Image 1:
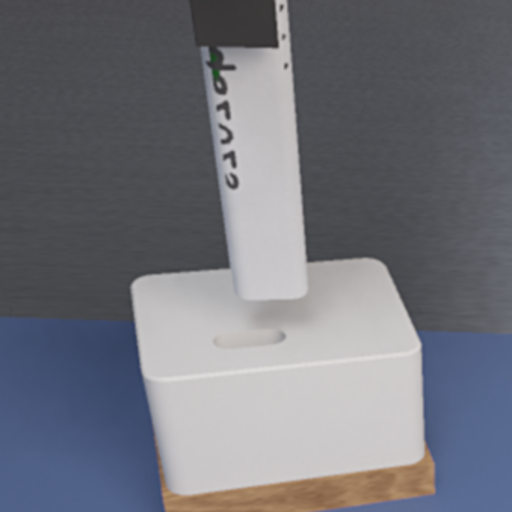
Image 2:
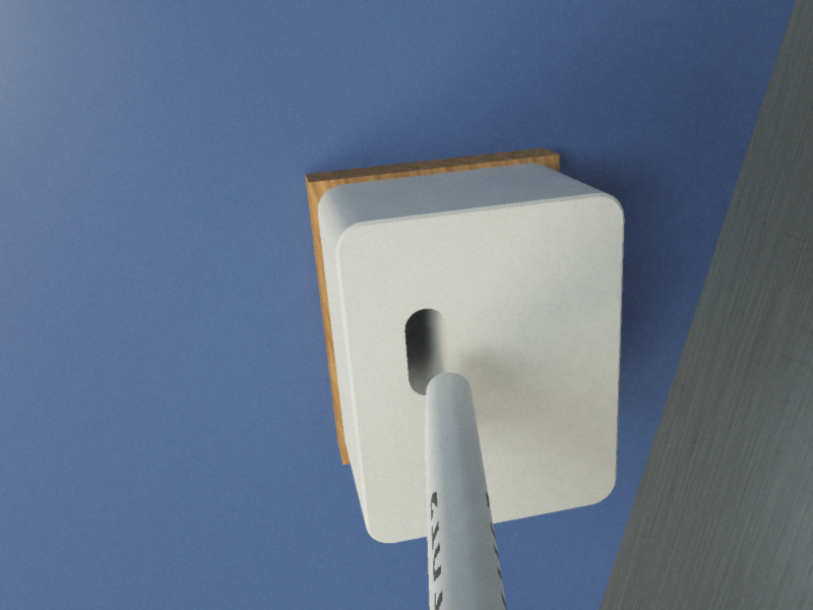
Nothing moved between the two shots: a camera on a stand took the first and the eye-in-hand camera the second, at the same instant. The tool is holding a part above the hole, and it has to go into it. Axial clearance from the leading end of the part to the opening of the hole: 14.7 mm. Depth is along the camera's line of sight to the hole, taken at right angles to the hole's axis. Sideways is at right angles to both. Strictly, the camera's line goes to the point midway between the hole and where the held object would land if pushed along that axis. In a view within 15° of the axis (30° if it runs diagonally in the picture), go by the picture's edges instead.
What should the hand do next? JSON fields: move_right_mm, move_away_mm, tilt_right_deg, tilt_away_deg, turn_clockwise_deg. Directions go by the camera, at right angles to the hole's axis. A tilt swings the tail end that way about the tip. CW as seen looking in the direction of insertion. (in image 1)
{"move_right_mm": -7.4, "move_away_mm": -0.6, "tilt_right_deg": -1, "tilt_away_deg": 12, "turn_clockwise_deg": -5}

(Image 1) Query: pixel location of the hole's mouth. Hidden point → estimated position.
[249, 338]

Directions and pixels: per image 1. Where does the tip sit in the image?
[271, 288]

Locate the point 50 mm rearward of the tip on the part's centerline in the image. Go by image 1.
[253, 125]

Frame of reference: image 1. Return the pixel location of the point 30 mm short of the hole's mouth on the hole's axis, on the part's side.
[235, 239]

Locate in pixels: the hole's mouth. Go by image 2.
[427, 353]

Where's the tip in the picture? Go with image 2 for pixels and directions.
[447, 417]

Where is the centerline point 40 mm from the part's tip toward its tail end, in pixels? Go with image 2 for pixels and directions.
[460, 556]

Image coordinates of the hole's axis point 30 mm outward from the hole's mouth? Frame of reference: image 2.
[466, 422]

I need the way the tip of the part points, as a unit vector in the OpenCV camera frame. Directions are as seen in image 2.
[0.01, -0.35, 0.94]

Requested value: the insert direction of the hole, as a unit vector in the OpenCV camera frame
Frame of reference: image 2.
[-0.20, -0.33, 0.92]

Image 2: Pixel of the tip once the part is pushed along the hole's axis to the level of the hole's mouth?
[430, 385]

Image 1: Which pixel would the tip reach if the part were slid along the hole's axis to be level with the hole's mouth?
[277, 335]
